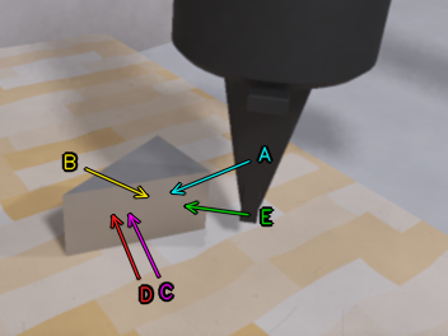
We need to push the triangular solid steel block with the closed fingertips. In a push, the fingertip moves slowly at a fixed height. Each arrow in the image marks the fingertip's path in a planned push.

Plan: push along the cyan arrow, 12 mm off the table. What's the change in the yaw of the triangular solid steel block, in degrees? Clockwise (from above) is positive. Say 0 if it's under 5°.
0
